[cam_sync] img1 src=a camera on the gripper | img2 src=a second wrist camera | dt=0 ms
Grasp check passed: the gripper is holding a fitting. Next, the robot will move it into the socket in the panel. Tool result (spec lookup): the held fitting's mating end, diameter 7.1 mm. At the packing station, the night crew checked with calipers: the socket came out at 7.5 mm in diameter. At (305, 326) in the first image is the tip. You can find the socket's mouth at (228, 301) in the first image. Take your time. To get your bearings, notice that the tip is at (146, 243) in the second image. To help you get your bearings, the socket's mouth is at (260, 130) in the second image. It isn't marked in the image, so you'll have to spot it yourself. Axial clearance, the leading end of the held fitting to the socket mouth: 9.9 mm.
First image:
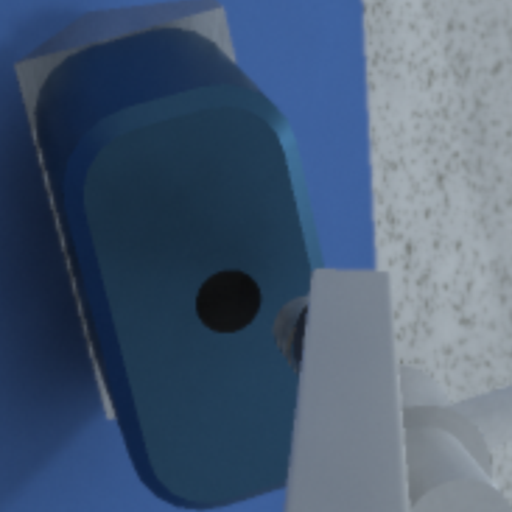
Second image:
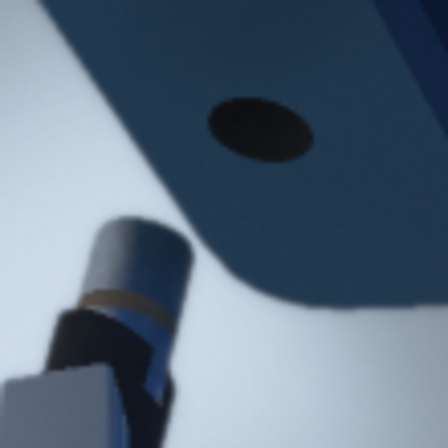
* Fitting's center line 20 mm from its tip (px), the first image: (359, 401)
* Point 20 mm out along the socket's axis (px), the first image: (271, 374)
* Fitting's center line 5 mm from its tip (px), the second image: (130, 305)
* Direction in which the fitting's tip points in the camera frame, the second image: [0.27, -0.77, 0.58]
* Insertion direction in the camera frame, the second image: [0.28, -0.75, 0.60]
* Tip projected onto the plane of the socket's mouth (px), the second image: (177, 128)
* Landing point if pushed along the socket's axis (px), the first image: (281, 293)
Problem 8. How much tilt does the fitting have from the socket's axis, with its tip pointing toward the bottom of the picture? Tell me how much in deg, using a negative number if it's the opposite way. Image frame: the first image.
+2
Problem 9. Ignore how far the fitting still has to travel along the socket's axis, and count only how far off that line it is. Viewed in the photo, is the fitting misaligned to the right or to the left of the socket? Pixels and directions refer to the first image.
Right
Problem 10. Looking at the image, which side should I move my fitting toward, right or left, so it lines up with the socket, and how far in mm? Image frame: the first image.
Left, 6 mm
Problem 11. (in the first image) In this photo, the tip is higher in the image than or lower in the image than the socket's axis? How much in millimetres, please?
0 mm
